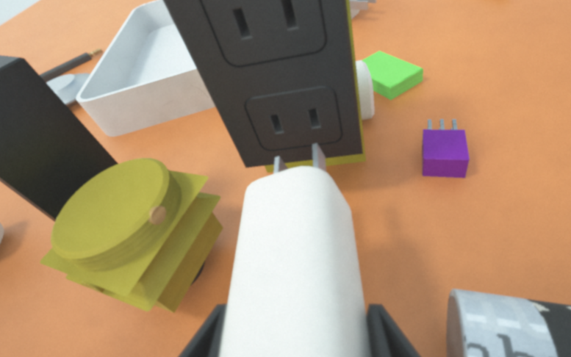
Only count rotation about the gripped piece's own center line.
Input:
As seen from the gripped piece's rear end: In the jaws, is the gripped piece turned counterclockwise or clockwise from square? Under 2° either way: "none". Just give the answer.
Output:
Counterclockwise
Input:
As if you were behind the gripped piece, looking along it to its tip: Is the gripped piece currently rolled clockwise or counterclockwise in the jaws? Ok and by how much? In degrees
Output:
Counterclockwise, 26°
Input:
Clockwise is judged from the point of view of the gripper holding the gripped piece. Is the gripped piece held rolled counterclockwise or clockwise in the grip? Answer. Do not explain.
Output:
Counterclockwise
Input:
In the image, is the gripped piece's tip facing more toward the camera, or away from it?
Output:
Away
